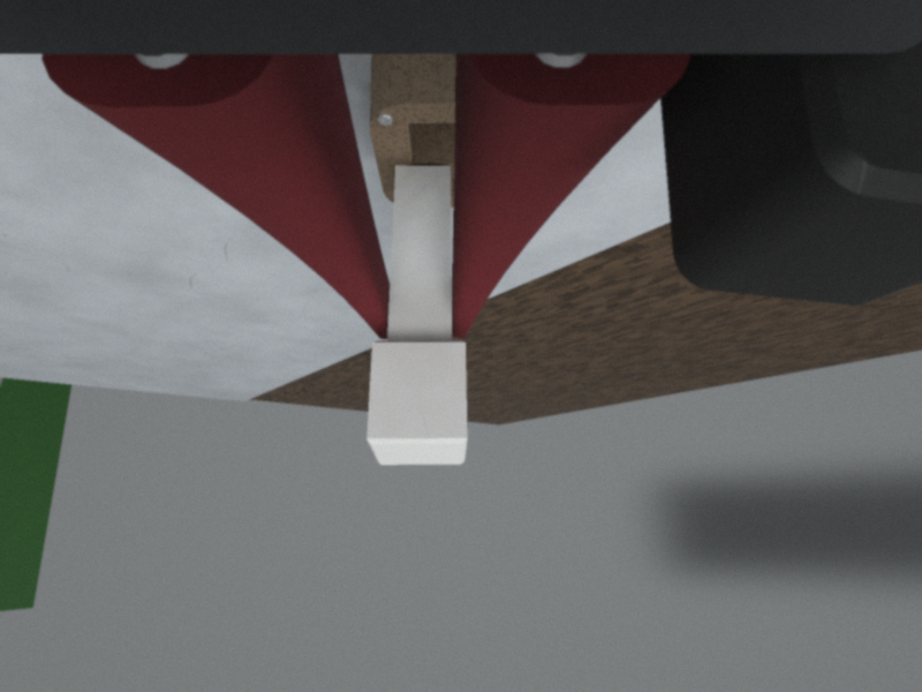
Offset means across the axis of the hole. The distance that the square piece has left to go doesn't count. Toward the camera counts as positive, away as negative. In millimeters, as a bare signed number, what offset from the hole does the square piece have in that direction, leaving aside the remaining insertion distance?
-17.2
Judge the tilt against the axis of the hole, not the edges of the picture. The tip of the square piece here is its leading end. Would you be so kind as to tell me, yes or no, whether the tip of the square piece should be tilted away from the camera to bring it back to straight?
No
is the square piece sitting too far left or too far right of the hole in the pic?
too far left
